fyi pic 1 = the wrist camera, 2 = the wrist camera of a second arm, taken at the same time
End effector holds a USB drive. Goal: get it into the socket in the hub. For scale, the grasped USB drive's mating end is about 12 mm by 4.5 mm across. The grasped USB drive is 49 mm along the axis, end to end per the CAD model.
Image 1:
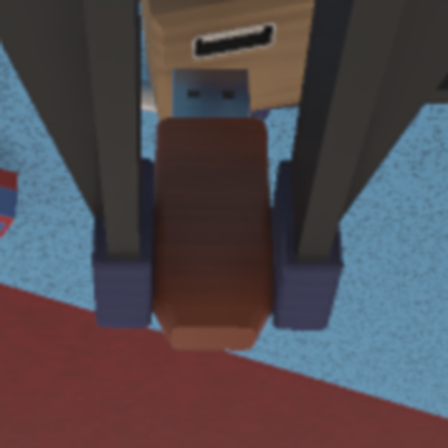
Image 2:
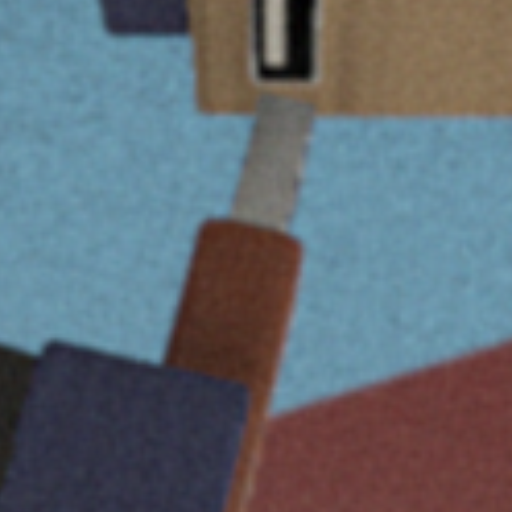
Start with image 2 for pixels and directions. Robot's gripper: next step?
Tilt the USB drive's tail end 13° right and 10° toward the camera, pivoting on its tip. Turn it 4° counterclockwise, as seen from its tail end. Move the USB drive 5 mm toward the camera. Then guide it straight in.
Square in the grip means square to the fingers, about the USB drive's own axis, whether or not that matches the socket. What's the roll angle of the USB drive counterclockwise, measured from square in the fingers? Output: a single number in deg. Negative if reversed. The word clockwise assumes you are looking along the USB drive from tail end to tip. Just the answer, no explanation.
0
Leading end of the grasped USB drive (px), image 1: (210, 78)
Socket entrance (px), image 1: (233, 41)
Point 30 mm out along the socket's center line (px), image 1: (271, 209)
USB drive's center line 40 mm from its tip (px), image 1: (212, 285)
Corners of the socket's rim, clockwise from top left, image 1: (195, 38), (273, 24), (271, 44), (195, 58)
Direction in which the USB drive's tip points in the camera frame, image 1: [0.03, -0.88, 0.48]
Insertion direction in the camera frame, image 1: [-0.16, -0.95, 0.28]
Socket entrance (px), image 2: (285, 34)
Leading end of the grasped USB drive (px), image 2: (285, 128)
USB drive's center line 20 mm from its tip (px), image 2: (226, 354)
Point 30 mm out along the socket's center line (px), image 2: (283, 359)
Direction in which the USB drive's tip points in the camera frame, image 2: [0.22, -0.89, 0.39]
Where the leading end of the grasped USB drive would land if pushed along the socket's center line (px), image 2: (285, 71)
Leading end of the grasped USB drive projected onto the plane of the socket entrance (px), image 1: (203, 47)
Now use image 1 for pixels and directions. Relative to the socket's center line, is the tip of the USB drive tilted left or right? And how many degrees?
Right, 8°
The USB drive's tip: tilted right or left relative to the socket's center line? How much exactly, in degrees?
Right, 8°
